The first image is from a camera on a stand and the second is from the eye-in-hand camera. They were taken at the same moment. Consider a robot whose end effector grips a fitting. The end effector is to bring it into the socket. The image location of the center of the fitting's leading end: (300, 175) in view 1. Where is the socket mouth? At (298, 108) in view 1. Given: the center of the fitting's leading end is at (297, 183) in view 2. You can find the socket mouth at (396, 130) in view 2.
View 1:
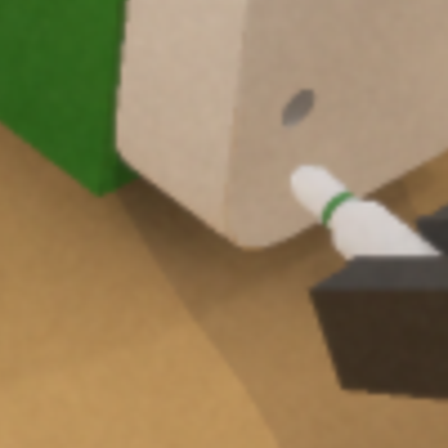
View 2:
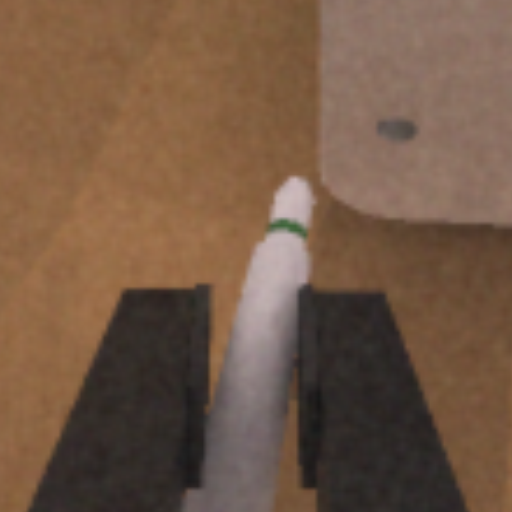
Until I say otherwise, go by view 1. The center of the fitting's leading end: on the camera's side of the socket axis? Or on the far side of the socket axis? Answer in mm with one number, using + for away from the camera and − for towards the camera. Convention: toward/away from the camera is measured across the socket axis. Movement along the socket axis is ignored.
-9
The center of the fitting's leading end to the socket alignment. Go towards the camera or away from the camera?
away
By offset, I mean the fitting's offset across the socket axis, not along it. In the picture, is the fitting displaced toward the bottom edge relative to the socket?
Yes
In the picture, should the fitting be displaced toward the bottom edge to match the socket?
No
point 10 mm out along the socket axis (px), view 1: (369, 160)
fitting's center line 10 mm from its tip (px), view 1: (365, 232)
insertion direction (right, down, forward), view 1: [-0.56, -0.55, 0.62]
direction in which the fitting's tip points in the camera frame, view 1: [-0.49, -0.58, 0.65]
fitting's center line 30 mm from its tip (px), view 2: (239, 454)
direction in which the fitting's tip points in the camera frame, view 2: [0.14, -0.80, 0.59]
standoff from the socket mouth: 10 mm
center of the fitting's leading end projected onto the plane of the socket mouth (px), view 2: (305, 105)
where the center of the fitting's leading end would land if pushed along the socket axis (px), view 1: (227, 121)
